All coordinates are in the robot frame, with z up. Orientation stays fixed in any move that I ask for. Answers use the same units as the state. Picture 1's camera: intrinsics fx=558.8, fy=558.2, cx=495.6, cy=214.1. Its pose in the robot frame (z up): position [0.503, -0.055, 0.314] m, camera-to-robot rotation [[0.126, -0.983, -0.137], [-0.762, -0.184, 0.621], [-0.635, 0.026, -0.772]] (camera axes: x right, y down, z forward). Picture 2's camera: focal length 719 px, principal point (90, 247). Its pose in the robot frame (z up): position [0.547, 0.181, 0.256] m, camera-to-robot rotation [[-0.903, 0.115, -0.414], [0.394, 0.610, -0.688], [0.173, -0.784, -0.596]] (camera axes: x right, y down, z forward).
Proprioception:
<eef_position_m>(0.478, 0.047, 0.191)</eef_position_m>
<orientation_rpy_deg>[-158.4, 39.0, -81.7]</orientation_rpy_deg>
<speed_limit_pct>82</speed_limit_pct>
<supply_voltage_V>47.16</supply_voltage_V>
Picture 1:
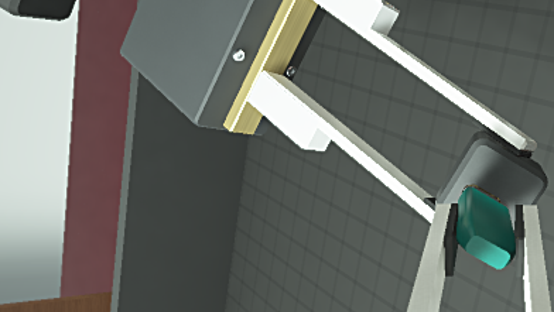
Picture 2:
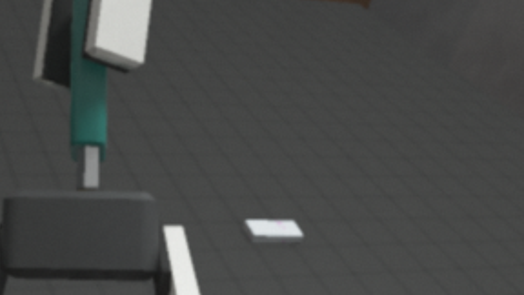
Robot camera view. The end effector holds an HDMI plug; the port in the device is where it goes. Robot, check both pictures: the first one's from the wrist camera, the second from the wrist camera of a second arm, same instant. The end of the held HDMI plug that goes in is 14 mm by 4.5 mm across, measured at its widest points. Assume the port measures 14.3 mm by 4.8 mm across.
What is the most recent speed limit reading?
82%
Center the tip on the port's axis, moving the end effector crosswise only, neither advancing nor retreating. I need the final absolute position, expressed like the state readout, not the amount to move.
(0.478, 0.047, 0.191)
